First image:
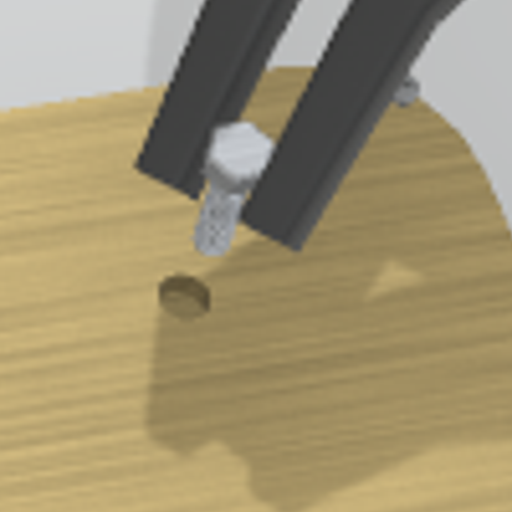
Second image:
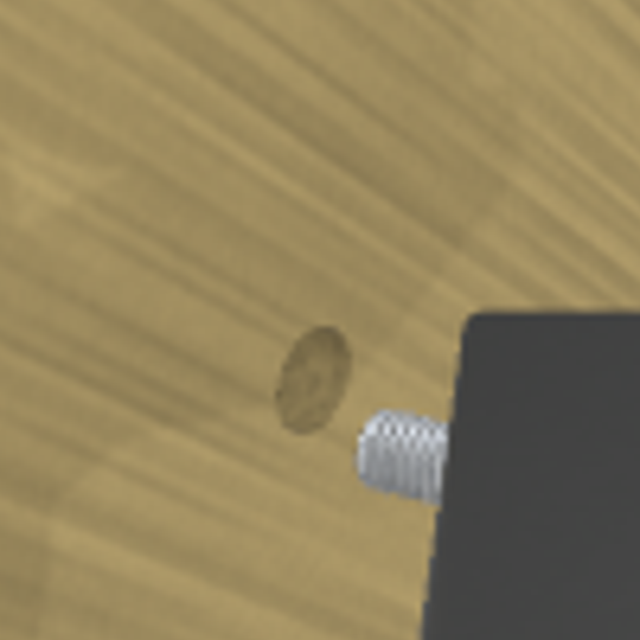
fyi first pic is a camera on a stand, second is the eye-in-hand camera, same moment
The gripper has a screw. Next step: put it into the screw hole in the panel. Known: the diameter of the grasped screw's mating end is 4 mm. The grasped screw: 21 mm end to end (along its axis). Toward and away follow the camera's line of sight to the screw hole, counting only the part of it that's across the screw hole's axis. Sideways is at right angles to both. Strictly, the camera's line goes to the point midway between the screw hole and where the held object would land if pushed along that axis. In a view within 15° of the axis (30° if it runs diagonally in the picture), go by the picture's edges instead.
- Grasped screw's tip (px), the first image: (211, 240)
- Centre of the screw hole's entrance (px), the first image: (184, 296)
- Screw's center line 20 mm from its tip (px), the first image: (240, 151)
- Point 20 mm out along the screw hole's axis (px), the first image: (218, 190)
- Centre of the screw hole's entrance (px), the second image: (314, 380)
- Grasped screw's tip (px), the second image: (377, 448)
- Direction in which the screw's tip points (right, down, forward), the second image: [-0.89, -0.21, 0.41]
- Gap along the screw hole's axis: 6.8 mm
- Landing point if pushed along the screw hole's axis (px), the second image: (269, 408)
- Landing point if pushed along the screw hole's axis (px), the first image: (200, 275)
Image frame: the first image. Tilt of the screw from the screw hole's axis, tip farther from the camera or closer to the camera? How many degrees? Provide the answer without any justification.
Farther, 7.2°
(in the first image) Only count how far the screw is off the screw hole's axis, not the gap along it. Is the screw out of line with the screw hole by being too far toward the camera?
No
